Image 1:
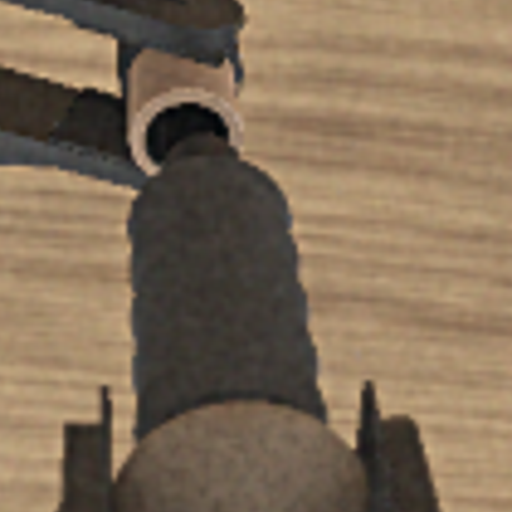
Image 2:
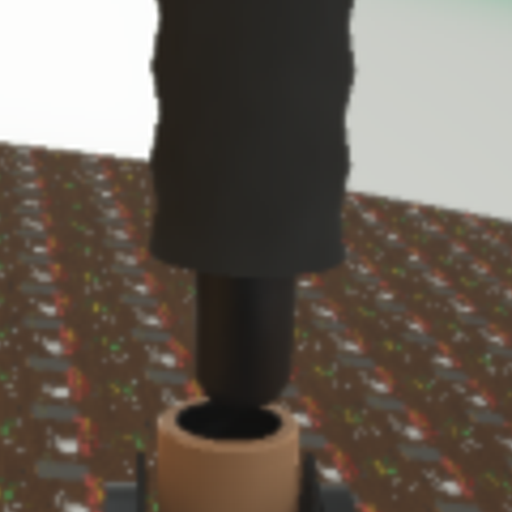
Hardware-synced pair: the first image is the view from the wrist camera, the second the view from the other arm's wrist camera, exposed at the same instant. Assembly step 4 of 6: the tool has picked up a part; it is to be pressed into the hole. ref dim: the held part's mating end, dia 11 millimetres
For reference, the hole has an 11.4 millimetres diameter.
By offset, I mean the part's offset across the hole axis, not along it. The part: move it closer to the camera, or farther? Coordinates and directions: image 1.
Closer
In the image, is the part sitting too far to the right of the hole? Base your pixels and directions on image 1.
Yes
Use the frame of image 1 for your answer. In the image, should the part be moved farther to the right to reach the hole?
No
